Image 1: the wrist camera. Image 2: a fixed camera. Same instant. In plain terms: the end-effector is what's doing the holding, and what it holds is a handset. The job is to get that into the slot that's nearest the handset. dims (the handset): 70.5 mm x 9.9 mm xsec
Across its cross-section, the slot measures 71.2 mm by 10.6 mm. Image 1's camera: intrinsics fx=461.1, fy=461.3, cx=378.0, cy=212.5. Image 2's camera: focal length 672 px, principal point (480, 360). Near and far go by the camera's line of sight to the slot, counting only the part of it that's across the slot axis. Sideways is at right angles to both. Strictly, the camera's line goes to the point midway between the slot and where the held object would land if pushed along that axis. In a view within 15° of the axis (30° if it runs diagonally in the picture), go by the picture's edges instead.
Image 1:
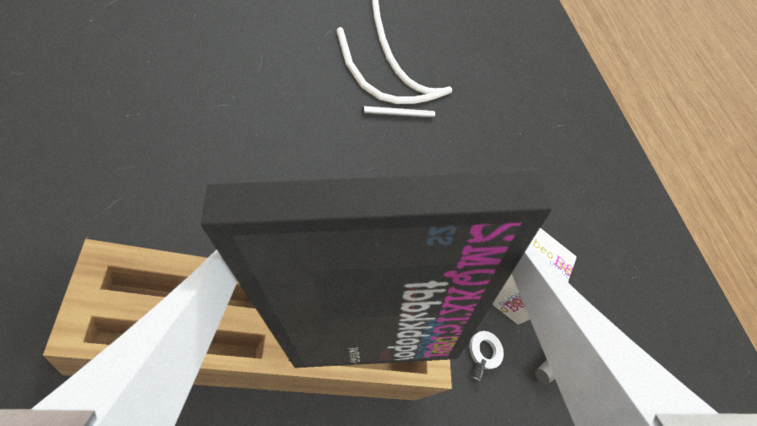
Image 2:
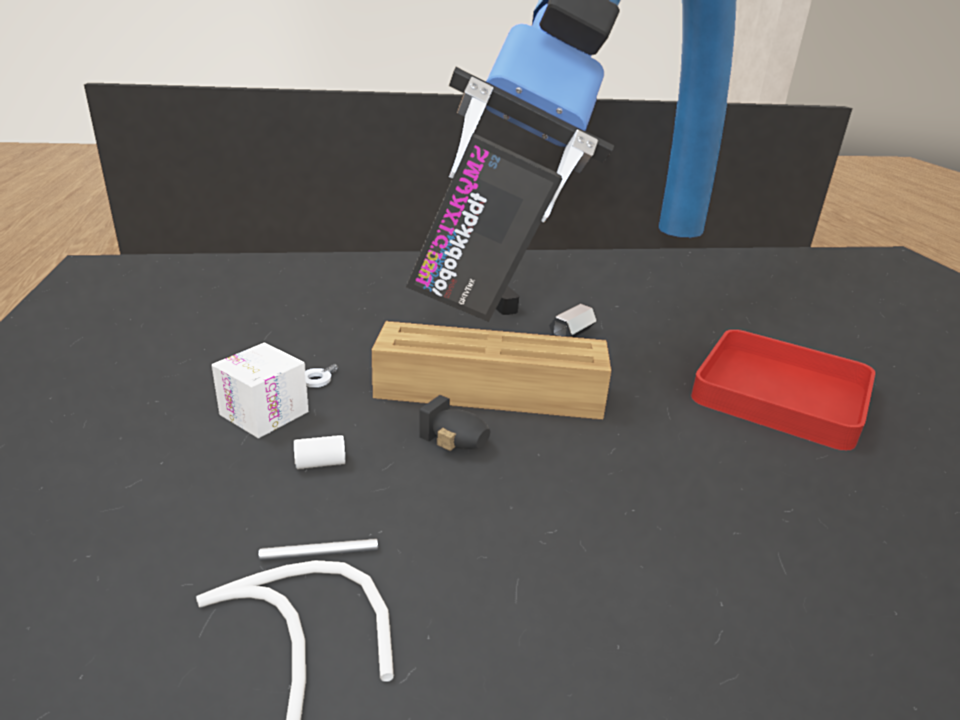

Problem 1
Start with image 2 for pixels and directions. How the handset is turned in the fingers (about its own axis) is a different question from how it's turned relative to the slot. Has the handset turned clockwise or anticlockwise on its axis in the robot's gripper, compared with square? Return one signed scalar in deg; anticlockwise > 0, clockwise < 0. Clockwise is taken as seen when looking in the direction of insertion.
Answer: 3

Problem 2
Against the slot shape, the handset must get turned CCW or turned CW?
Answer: CW

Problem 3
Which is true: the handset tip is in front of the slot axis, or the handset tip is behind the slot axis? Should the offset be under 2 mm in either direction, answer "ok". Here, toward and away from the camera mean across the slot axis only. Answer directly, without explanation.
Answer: behind

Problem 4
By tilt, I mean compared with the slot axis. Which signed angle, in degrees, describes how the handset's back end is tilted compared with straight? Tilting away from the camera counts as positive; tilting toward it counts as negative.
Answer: -4°

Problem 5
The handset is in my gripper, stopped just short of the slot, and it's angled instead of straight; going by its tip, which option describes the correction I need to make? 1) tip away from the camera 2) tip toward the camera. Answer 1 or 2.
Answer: 2

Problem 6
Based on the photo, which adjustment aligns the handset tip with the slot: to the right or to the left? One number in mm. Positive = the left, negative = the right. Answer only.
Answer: 3.1

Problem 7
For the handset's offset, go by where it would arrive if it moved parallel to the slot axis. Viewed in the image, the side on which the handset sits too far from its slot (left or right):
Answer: Right
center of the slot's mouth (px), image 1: (361, 356)
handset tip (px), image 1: (375, 352)
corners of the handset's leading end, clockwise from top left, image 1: (295, 345), (454, 336), (457, 359), (294, 368)
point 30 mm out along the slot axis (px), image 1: (385, 342)
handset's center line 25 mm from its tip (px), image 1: (376, 335)
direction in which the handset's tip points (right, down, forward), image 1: [-0.01, 0.51, 0.86]
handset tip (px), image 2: (448, 302)
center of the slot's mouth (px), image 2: (443, 332)
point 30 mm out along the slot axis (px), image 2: (444, 298)
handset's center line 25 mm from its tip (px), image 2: (460, 275)
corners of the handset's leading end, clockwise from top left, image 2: (407, 281), (489, 316), (488, 322), (405, 287)
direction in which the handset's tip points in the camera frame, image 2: [-0.41, 0.77, 0.48]
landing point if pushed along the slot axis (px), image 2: (447, 331)
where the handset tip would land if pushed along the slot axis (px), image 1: (356, 363)

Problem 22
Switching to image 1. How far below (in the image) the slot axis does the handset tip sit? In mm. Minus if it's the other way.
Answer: 1.6

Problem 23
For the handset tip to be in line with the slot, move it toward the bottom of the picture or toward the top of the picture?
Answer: up
